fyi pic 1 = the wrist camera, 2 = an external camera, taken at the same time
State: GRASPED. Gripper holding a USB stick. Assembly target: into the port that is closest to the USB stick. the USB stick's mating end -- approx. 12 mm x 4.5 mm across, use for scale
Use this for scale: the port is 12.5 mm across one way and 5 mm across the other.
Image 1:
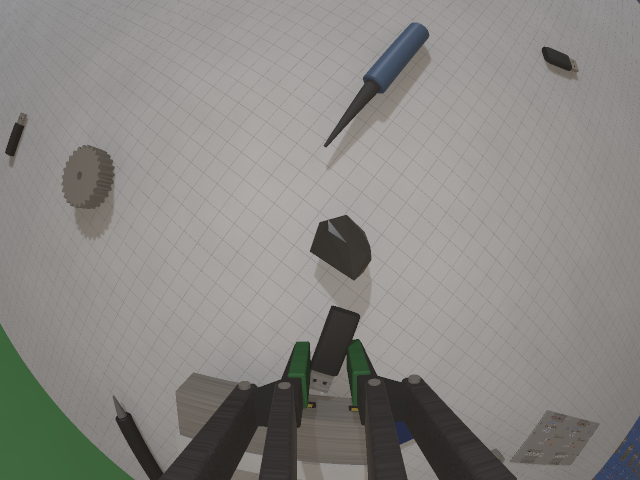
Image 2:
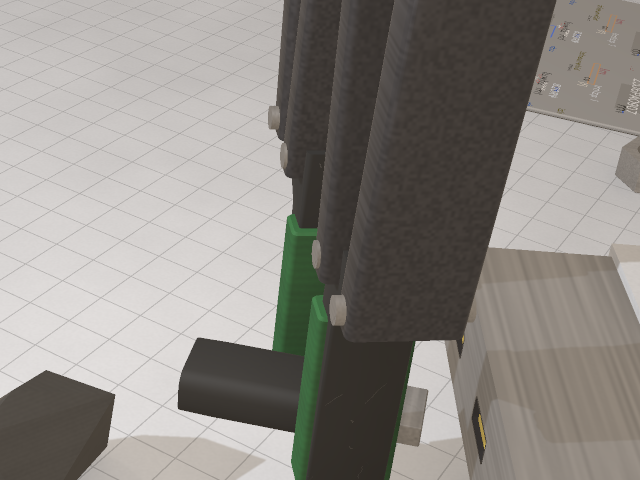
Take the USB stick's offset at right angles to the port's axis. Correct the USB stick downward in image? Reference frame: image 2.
Yes
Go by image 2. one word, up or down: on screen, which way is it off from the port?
up
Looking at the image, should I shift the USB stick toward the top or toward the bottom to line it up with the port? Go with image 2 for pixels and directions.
Shift it toward the bottom of the image.
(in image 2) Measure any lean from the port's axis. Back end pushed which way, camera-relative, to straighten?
Toward the camera.
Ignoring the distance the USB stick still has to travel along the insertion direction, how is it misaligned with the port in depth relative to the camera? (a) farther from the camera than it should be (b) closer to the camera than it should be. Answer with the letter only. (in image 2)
a
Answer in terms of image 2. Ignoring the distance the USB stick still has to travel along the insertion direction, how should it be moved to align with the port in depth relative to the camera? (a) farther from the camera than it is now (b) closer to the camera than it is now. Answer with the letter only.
b
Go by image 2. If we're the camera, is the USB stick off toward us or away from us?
away from us
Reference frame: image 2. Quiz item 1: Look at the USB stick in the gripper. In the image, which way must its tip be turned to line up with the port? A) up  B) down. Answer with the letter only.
A
